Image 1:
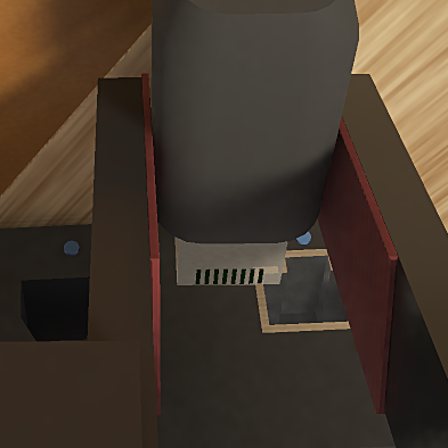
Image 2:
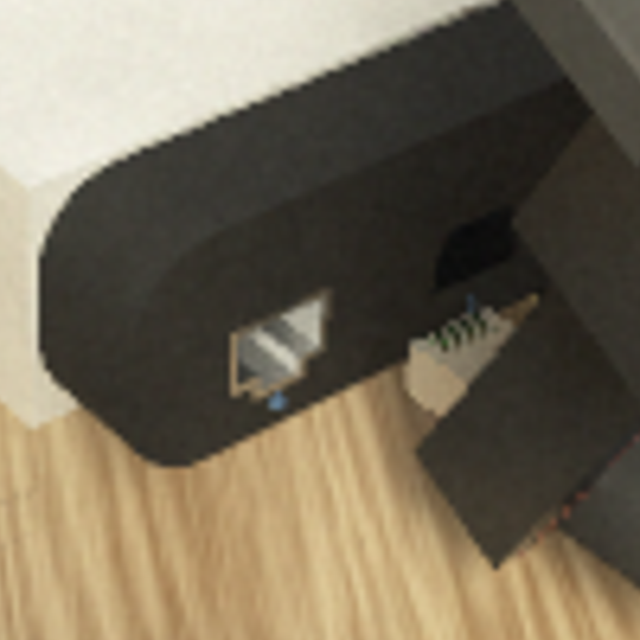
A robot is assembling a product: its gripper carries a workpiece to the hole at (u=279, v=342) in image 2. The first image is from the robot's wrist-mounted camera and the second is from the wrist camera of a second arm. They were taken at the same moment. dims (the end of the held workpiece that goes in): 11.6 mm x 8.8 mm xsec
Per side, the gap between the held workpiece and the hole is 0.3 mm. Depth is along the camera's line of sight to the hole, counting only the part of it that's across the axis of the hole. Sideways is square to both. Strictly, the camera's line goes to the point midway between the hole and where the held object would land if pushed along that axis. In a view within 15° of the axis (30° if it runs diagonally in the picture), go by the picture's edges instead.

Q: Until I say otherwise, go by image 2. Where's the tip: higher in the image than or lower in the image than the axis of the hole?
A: higher
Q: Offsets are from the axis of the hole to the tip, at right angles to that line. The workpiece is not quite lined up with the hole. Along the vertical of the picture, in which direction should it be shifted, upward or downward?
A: Downward
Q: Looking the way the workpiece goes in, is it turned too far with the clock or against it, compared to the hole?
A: With it
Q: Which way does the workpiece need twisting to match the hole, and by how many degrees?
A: Counterclockwise, 2°
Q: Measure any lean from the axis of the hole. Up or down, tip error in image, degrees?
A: Down 2°
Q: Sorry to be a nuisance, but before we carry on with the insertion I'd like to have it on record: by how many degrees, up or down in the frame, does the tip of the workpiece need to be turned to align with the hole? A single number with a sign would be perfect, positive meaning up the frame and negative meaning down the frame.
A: +2°
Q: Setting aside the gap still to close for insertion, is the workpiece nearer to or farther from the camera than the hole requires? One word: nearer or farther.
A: farther
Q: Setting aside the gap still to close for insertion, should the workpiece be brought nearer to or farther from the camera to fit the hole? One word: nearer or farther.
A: nearer
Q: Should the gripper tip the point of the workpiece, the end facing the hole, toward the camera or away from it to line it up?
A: Toward the camera
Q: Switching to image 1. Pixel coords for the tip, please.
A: (226, 259)
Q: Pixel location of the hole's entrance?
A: (313, 296)
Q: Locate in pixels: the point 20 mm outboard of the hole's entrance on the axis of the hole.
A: (332, 208)
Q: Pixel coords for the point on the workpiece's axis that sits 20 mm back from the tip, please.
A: (237, 164)
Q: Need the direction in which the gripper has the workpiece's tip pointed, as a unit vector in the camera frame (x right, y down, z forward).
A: [0.04, 0.65, 0.76]
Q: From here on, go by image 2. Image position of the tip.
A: (445, 348)
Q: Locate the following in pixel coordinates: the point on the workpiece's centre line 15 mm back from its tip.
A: (540, 414)
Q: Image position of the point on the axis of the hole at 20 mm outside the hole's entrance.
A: (399, 435)
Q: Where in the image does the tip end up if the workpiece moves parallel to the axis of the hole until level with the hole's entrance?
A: (361, 287)
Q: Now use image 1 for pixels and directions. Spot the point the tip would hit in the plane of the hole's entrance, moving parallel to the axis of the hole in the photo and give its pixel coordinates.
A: (220, 318)
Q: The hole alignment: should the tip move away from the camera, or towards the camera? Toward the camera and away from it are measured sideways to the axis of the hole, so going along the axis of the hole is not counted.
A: away
